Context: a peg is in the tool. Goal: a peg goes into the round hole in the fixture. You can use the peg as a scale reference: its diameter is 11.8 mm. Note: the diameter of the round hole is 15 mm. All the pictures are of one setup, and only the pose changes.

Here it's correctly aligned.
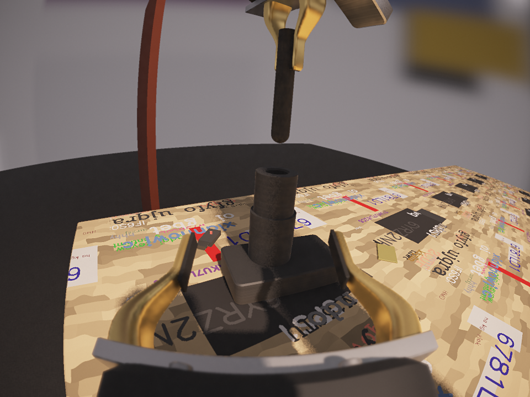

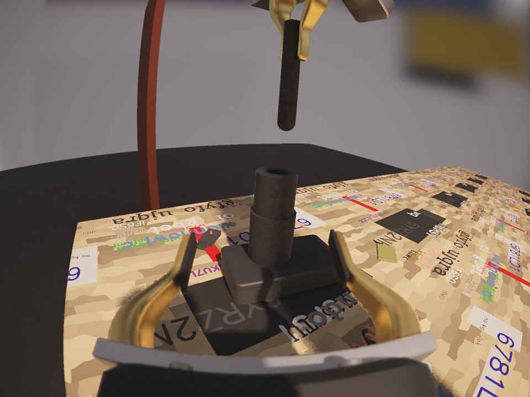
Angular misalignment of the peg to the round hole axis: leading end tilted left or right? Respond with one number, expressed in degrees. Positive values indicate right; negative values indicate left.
0

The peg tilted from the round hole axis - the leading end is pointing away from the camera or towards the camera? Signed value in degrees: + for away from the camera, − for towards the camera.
-1
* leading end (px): (285, 131)
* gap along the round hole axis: 26.4 mm
